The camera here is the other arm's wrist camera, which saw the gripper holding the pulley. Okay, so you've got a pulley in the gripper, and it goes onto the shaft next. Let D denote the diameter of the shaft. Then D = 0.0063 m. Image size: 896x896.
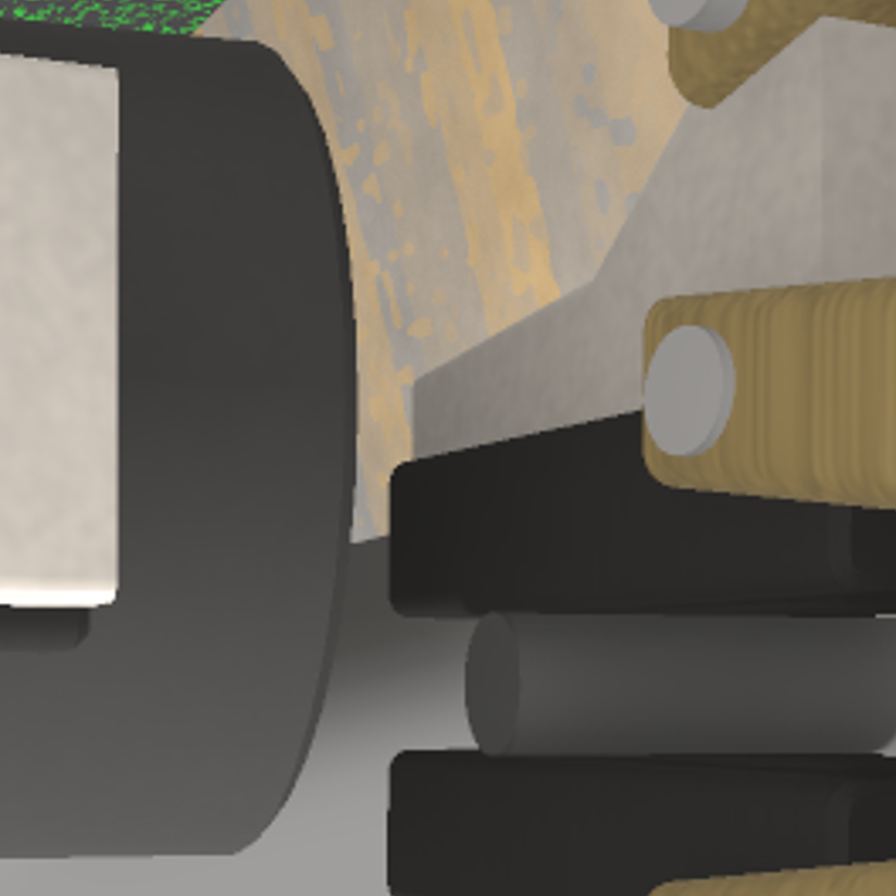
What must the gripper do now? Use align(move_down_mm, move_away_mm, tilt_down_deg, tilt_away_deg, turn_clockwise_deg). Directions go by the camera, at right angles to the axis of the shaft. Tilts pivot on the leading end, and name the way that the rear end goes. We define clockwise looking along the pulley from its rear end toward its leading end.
align(10.2, -13.3, 0, 0, 0)
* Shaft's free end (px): [491, 684]
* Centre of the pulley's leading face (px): [235, 459]
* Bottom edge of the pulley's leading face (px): [227, 849]
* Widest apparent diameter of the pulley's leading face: 809 px
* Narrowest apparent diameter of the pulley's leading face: 212 px
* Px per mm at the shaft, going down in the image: 22.5
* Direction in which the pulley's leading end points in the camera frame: [0.97, 0.00, 0.26]
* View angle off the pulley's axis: 75.0°
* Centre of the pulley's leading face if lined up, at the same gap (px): [310, 683]
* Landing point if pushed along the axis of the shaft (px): [395, 464]
